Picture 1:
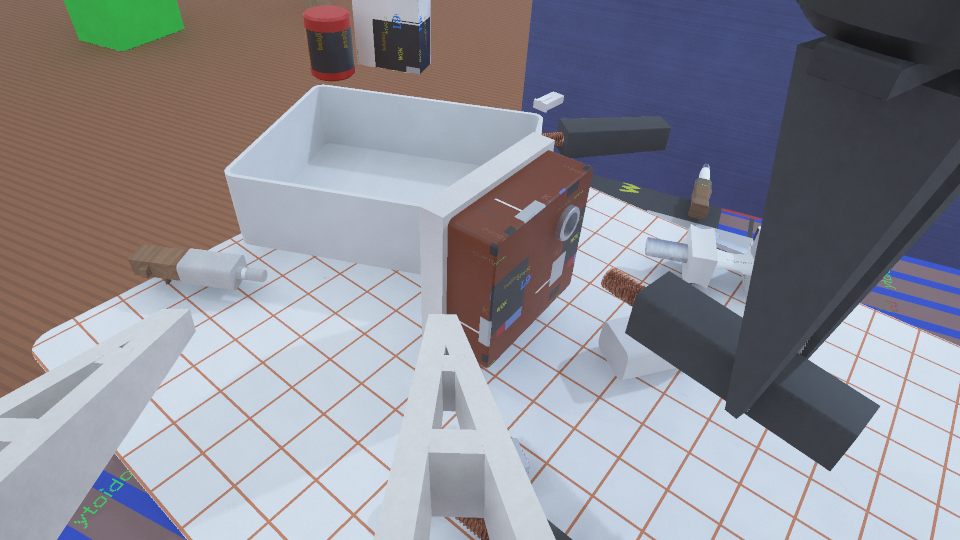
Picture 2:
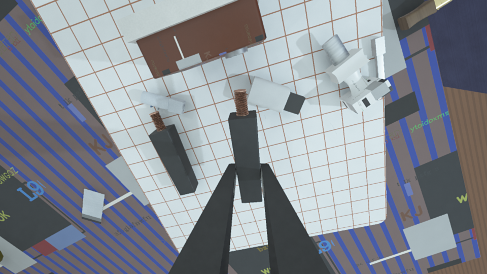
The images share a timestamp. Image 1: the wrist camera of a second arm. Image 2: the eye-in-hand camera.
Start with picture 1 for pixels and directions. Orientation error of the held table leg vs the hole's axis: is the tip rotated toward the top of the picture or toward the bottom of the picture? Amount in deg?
Up, 7°

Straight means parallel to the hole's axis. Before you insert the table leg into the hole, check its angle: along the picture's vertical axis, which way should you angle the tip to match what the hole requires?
Down

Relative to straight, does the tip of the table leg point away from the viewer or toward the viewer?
away

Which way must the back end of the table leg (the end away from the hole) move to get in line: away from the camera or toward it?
Away from the camera

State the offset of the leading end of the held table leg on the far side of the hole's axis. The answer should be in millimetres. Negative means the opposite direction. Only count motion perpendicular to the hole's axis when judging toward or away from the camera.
+2.3
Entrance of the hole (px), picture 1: (570, 224)
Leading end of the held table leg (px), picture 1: (608, 276)
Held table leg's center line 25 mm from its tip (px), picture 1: (660, 310)
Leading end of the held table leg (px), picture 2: (239, 90)
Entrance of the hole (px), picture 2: (237, 55)
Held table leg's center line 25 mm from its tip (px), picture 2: (243, 121)
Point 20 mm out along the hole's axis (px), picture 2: (246, 85)
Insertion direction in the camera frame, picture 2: [-0.31, -0.88, -0.36]
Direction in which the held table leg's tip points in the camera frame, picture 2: [-0.11, -0.92, -0.37]
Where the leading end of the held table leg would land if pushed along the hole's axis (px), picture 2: (229, 58)
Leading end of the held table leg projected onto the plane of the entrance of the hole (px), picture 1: (559, 253)

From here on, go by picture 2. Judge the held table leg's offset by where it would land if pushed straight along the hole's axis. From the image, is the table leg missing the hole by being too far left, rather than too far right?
Yes
